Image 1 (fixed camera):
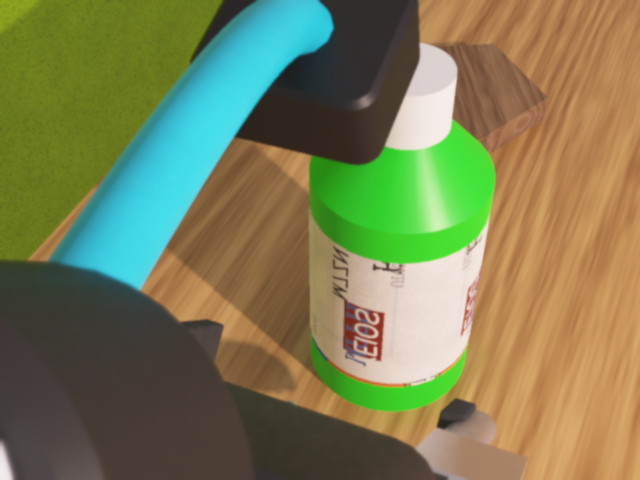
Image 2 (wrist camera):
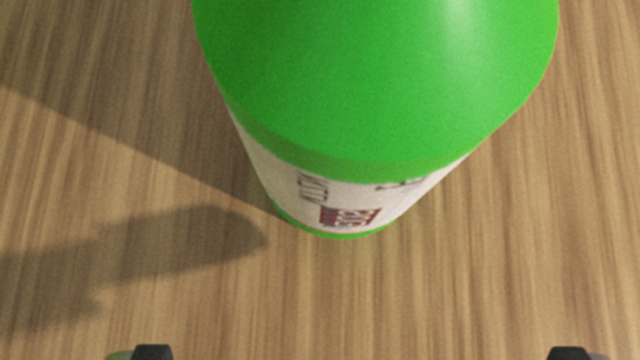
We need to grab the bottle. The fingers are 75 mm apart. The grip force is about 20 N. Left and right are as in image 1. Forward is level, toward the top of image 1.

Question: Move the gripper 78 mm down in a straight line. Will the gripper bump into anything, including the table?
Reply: Yes.
